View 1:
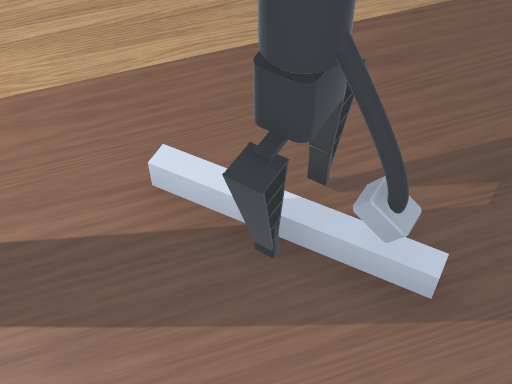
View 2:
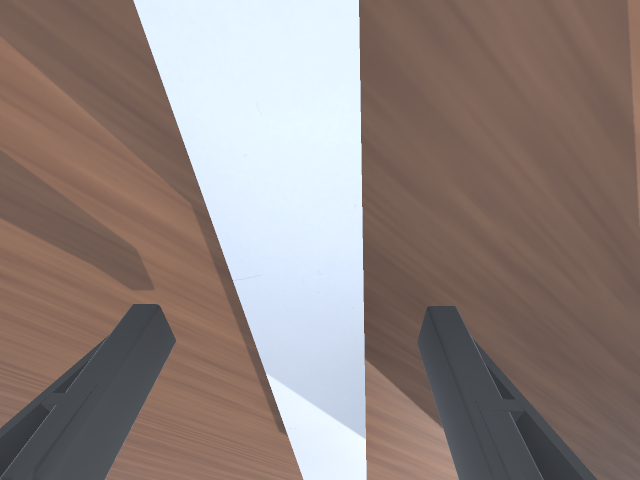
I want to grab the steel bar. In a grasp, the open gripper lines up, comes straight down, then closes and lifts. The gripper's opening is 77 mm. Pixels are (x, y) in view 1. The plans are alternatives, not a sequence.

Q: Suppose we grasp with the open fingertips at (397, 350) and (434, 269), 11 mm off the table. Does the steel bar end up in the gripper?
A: No.

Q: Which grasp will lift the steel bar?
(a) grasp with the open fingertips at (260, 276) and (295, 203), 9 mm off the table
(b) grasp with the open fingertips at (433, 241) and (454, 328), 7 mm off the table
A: (a)

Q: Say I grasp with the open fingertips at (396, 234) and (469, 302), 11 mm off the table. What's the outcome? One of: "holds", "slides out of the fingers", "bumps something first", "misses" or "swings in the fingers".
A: slides out of the fingers

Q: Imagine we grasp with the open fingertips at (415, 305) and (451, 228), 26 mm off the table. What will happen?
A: It swings in the fingers, since they grip too far from its center of mass.

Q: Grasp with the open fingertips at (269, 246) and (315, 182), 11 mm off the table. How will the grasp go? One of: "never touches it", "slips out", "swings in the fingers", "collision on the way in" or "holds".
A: holds

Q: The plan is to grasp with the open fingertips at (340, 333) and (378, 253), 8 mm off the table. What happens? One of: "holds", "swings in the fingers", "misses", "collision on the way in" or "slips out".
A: collision on the way in

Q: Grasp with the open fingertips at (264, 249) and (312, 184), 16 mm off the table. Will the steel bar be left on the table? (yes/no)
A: no

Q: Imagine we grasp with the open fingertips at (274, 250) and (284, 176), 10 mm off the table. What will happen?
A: It swings in the fingers, since they grip too far from its center of mass.

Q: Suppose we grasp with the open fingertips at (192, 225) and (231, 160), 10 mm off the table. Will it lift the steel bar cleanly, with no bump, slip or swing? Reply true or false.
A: false

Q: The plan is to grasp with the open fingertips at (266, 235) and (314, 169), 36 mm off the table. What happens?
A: The fingers miss it, and close on air.

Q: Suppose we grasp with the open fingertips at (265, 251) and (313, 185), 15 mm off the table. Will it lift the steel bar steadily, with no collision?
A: Yes.

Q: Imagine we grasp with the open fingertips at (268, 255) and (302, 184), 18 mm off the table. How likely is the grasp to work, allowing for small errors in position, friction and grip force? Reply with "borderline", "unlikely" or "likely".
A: likely
